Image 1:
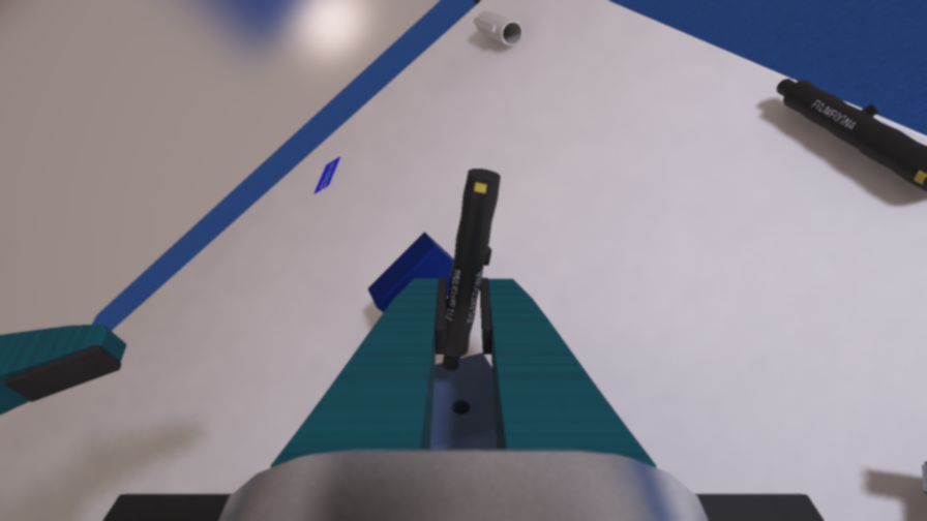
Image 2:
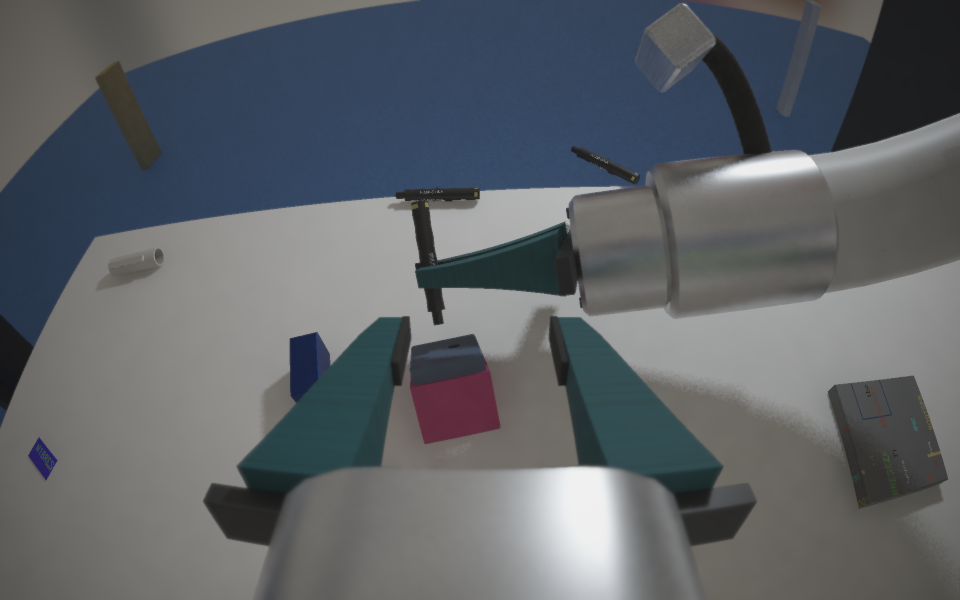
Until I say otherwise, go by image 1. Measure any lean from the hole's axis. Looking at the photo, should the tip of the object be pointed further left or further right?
It should be pointed further right.
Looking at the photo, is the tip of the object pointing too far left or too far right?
It's pointing too far left.
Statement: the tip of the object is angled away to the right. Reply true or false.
false
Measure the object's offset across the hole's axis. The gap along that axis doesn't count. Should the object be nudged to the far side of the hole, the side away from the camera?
No
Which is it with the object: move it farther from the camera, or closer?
Move it closer to the camera, 4.5 mm.
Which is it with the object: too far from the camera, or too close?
Too far from the camera, 4.5 mm.
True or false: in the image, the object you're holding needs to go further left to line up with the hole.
False
